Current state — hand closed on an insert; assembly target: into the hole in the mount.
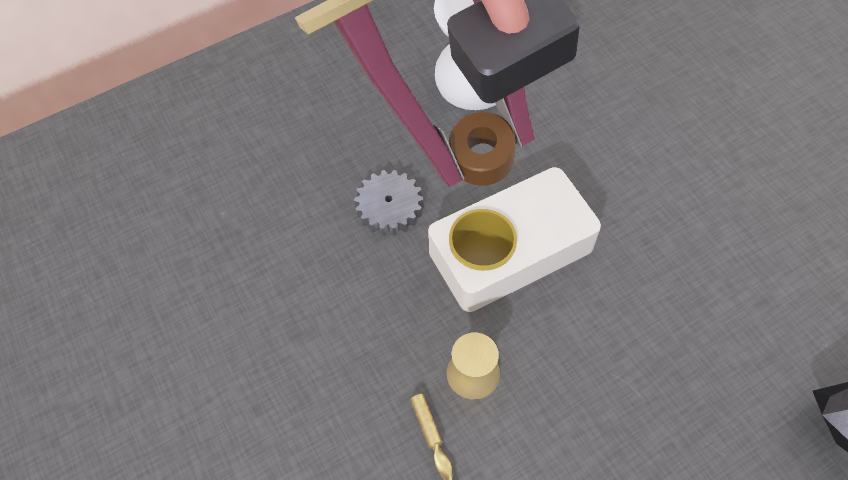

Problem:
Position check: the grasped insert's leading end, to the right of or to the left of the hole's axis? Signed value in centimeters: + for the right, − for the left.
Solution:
-0.43

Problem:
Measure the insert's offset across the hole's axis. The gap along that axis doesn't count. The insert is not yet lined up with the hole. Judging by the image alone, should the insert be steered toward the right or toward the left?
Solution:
Toward the right

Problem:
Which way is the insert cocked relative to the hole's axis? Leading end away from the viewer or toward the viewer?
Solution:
Away

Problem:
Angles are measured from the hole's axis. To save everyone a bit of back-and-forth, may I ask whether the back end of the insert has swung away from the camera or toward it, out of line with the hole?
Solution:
Toward

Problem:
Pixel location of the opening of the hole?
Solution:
[482, 238]

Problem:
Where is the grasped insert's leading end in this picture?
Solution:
[482, 156]

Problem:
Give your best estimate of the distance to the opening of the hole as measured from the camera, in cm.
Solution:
54.1 cm

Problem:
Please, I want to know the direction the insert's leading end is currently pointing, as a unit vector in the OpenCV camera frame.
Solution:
[0.09, 0.34, 0.94]

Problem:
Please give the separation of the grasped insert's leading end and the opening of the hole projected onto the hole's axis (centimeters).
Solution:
9.26

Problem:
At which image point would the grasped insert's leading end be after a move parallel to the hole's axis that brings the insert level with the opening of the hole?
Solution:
[476, 234]
